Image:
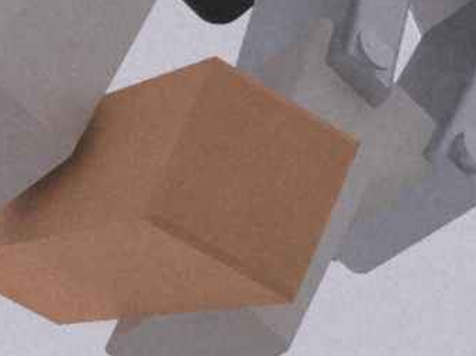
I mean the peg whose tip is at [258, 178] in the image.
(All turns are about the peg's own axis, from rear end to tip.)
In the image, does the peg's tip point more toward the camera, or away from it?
toward

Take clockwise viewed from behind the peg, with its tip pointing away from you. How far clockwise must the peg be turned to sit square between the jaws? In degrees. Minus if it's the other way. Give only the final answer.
-13

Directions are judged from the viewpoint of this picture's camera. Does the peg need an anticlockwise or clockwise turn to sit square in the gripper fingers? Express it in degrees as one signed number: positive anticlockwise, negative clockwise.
-13

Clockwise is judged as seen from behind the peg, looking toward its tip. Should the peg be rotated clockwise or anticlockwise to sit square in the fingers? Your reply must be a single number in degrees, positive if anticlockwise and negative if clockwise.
+13

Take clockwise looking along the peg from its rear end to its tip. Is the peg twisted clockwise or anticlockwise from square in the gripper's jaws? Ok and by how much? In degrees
clockwise, 13 degrees
